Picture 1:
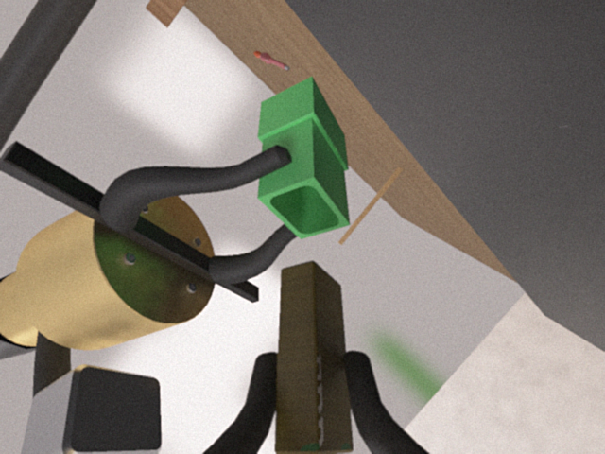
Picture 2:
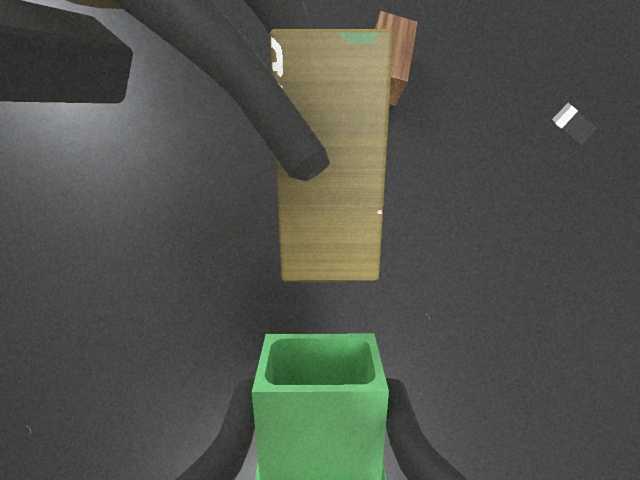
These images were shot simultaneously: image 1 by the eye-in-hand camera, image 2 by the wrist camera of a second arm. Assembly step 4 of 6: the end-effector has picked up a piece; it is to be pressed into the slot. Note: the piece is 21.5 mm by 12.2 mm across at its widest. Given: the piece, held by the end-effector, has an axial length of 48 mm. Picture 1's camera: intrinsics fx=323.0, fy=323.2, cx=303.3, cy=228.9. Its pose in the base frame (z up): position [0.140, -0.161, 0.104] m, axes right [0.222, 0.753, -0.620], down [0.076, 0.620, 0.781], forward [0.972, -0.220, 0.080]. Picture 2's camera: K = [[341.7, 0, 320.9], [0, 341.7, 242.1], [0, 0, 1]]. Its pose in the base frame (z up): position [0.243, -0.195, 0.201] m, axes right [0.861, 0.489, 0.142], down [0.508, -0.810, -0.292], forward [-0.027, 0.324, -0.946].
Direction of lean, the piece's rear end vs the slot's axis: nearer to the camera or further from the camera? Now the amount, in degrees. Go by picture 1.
0 deg
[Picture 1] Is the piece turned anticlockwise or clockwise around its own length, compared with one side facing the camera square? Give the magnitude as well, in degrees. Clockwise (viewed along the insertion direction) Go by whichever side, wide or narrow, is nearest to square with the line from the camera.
anticlockwise, 27 deg
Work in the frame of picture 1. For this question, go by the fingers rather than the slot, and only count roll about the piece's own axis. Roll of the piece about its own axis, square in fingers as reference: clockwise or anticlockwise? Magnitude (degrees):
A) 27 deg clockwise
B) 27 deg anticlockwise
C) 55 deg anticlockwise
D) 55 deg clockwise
B
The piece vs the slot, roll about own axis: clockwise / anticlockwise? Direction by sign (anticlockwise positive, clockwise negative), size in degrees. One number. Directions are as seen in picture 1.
0
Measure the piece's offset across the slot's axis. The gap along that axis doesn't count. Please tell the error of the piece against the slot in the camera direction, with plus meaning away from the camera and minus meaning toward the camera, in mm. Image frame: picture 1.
+1.7 mm
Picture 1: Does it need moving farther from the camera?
No.
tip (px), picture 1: (312, 276)
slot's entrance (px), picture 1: (306, 212)
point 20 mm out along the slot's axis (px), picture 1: (307, 260)
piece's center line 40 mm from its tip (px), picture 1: (315, 415)
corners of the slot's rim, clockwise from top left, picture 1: (265, 199), (311, 183), (343, 224), (302, 235)
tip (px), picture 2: (329, 270)
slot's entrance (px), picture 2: (320, 359)
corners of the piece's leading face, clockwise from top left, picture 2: (288, 261), (369, 261), (376, 281), (284, 281)
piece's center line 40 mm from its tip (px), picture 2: (330, 84)
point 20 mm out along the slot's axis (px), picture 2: (319, 290)
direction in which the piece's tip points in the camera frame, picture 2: [0.00, 0.94, 0.35]
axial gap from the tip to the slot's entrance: 25.0 mm
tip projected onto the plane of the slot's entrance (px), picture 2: (328, 357)
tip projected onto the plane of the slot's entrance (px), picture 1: (310, 215)
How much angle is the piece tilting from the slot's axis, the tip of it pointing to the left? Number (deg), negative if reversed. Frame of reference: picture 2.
0
